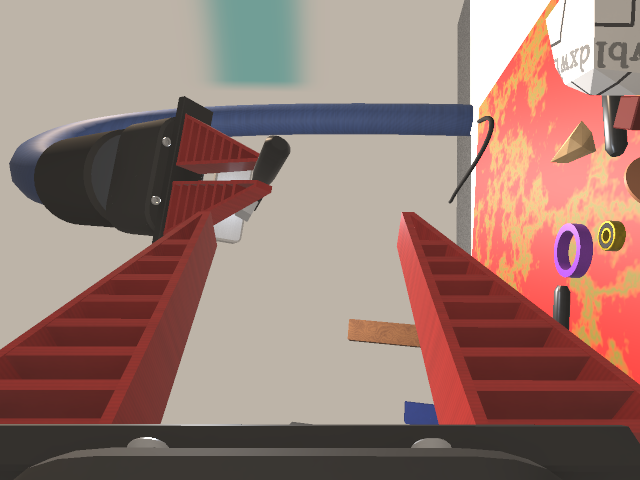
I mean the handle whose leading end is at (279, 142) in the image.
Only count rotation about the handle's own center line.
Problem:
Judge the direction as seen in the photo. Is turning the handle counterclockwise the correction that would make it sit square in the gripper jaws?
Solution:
yes
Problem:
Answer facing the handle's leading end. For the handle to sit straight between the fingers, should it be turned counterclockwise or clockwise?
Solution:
counterclockwise
